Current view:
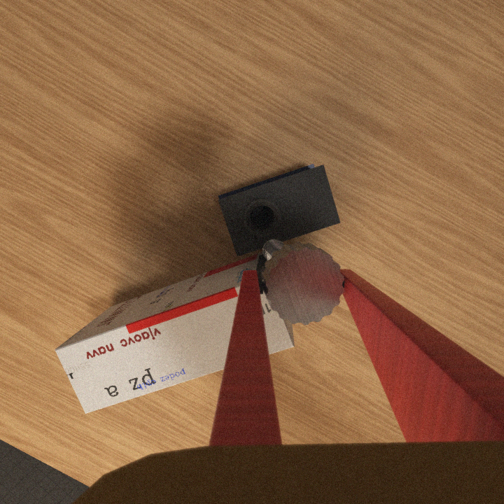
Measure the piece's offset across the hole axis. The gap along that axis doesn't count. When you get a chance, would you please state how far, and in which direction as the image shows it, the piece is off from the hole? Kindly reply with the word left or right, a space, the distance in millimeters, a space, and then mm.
right 5.7 mm

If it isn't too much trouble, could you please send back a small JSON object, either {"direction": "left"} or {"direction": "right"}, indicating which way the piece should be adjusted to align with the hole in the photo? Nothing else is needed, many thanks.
{"direction": "left"}

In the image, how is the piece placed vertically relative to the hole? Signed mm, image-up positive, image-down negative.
-16.4 mm

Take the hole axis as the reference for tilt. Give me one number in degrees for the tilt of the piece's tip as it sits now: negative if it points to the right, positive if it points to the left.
+6.4°

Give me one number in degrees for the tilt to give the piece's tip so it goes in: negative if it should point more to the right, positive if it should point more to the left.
-6.4°

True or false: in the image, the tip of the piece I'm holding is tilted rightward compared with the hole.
False

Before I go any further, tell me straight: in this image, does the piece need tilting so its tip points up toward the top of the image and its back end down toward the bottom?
No

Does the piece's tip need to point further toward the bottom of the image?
Yes

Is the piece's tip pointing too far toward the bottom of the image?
No
